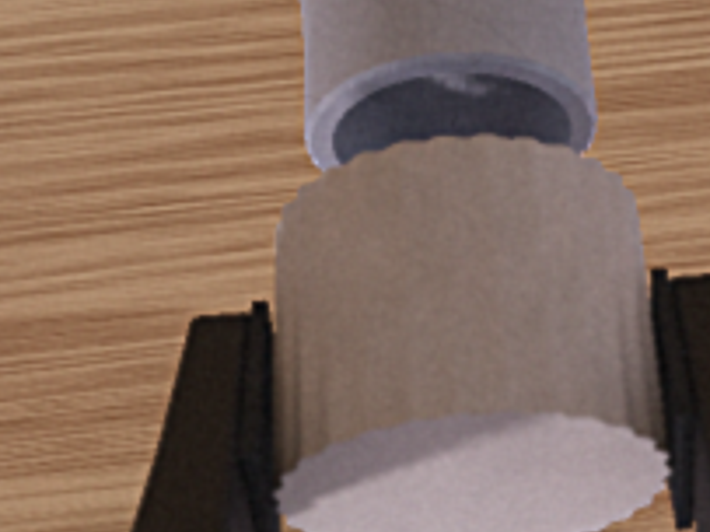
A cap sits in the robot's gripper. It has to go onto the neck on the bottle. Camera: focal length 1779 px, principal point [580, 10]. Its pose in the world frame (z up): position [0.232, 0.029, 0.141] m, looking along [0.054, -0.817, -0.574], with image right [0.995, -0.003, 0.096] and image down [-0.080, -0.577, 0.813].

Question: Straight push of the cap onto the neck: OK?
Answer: Yes. It's lined up and straight, so push it straight on.

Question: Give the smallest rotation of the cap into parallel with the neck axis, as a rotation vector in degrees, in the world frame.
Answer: [0, 0, 0]

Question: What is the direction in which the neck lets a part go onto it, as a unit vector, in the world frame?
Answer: [0.00, 0.00, -1.00]

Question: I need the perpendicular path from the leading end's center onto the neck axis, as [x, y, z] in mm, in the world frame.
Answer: [0.0, 0.2, 0.0]

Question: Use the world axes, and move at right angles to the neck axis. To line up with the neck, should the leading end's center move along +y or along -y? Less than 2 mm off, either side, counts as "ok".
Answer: ok

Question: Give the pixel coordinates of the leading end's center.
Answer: [458, 229]

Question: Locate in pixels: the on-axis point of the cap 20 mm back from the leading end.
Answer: [473, 465]

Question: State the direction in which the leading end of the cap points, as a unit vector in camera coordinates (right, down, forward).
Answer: [-0.09, -0.81, 0.57]

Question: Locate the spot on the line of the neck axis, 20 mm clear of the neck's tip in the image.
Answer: [466, 359]

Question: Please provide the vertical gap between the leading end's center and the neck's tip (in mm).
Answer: 8.5 mm

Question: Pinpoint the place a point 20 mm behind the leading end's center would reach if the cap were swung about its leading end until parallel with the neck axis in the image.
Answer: [473, 465]

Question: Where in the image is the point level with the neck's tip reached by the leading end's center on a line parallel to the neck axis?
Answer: [452, 140]
